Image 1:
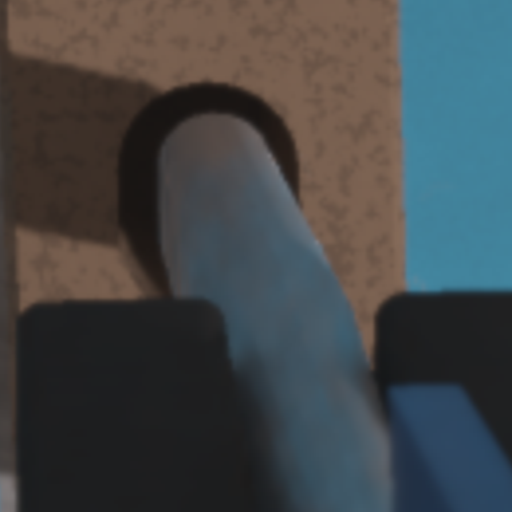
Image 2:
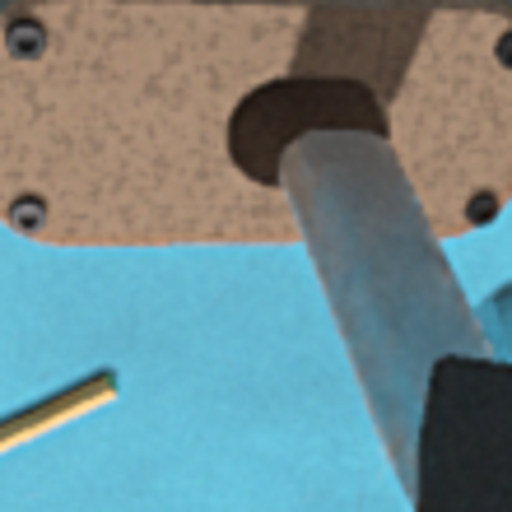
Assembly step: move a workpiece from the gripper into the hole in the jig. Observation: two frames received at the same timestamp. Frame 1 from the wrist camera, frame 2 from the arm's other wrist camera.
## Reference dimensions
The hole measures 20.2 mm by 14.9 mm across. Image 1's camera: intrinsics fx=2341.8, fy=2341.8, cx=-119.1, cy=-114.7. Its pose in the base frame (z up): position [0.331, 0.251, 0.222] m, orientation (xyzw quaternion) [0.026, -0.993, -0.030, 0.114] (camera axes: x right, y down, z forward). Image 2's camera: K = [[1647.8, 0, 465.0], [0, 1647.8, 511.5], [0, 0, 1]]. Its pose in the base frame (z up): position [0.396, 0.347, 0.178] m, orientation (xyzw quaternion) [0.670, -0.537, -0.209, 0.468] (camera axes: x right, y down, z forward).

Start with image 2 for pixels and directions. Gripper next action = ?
It's lined up and straight, so guide it straight in.

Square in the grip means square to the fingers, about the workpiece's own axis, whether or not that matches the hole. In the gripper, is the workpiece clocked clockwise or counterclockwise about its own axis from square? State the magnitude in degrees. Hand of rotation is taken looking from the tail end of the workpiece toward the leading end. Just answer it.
0°
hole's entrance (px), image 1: [209, 202]
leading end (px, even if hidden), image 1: [211, 191]
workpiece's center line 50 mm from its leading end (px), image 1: [277, 368]
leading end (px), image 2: [331, 149]
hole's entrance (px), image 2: [309, 133]
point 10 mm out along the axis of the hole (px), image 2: [328, 177]
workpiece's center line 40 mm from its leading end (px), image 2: [420, 355]
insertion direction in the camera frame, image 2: [-0.28, -0.67, 0.69]
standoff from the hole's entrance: 3.8 mm
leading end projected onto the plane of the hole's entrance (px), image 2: [323, 133]
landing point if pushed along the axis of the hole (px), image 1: [207, 182]
